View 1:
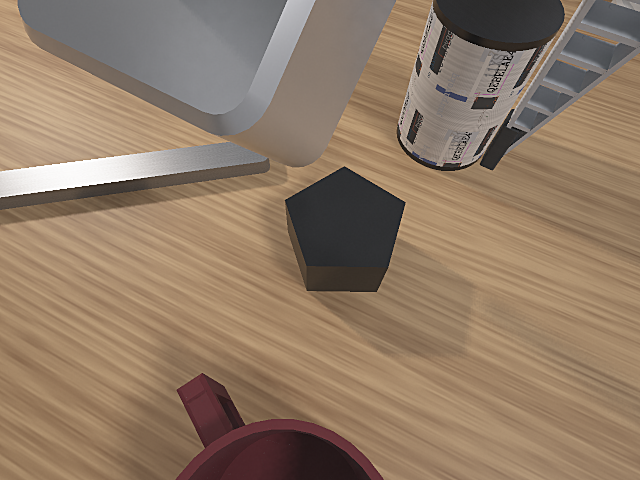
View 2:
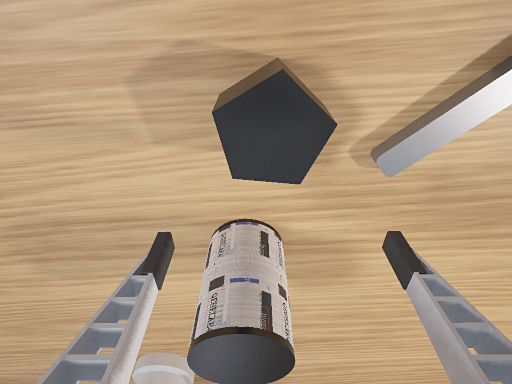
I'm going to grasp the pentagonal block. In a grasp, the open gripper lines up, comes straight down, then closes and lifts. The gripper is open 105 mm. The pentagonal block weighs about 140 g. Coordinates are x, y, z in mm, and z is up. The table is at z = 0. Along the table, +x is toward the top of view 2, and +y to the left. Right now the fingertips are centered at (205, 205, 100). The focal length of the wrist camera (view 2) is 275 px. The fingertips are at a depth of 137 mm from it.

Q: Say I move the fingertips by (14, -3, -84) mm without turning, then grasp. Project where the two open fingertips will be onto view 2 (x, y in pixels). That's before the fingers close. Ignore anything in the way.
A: (204, 143) and (349, 143)

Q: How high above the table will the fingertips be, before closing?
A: 16 mm

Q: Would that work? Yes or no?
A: Yes

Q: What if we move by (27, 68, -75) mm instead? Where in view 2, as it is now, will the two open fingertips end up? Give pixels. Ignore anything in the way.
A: (94, 132) and (250, 131)

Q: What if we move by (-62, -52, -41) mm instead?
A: (270, 262) and (411, 261)

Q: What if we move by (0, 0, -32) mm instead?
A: (186, 202) and (363, 201)

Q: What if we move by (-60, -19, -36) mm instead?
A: (225, 265) and (370, 264)

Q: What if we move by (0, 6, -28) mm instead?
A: (175, 206) and (355, 205)

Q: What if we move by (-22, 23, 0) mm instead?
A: (139, 269) and (331, 268)

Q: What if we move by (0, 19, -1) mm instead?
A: (136, 239) and (345, 238)
